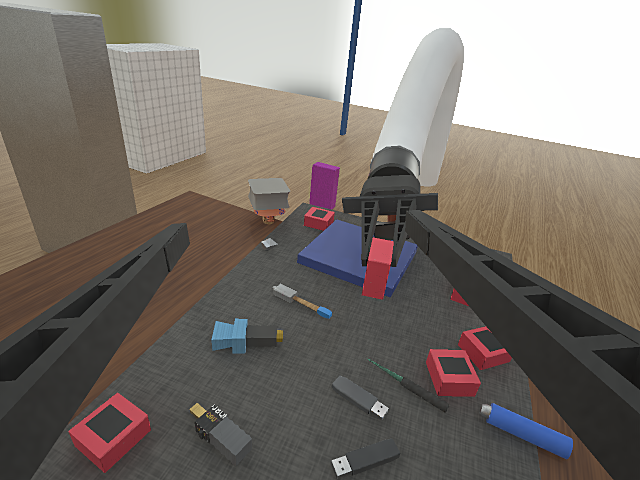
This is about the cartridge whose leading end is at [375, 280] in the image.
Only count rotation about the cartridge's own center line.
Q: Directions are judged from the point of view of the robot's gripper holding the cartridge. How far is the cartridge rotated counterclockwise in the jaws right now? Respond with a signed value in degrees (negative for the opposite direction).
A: 13.7

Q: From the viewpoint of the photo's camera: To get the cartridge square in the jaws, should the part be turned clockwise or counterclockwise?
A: counterclockwise

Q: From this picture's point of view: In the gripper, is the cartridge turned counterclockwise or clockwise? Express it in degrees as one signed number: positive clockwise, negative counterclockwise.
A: 13.7

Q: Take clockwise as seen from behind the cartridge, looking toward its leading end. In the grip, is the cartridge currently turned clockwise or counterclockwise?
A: counterclockwise
